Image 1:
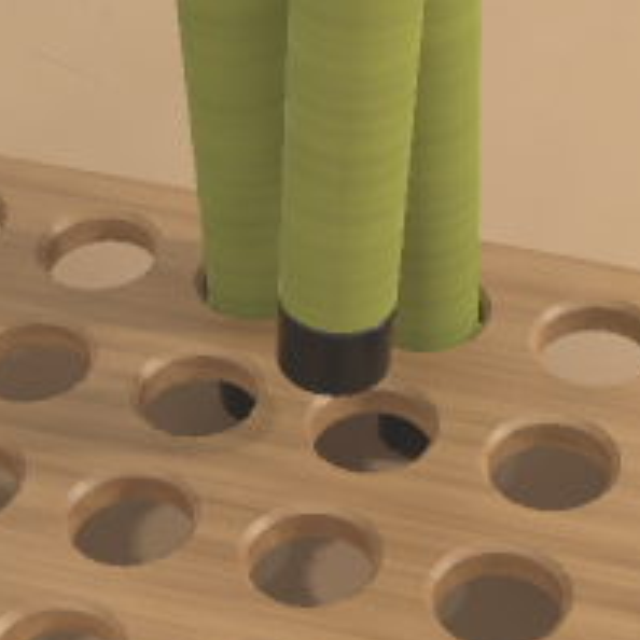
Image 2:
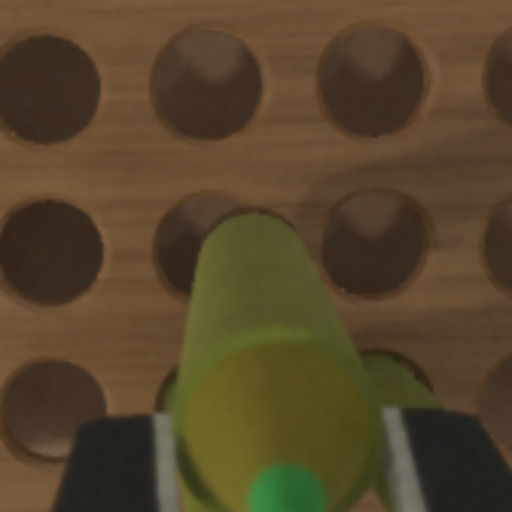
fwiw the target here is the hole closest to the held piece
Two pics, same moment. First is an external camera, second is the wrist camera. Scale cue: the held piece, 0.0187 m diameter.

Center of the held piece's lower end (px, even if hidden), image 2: (251, 258)
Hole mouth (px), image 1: (370, 424)
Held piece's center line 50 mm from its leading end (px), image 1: (349, 105)
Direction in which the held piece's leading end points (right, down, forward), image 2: [0.12, -0.13, 0.98]
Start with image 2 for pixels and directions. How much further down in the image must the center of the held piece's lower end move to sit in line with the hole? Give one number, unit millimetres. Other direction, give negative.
0.3
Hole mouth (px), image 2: (212, 251)
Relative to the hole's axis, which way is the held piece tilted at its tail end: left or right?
Left
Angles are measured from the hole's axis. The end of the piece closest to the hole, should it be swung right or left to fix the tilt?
It should be swung left.
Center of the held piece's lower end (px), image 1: (333, 360)
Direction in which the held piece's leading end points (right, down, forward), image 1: [-0.05, 0.62, 0.78]
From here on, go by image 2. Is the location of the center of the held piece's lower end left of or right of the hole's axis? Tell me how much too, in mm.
Right, 5.9 mm
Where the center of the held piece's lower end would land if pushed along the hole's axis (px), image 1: (336, 418)
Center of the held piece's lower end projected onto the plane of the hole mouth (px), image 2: (243, 249)
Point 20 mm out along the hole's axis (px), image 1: (366, 332)
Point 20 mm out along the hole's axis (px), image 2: (222, 264)
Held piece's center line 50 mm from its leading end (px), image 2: (258, 302)
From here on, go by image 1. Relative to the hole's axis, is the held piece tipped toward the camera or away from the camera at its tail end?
Toward
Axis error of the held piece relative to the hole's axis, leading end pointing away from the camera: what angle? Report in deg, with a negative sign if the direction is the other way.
1.9
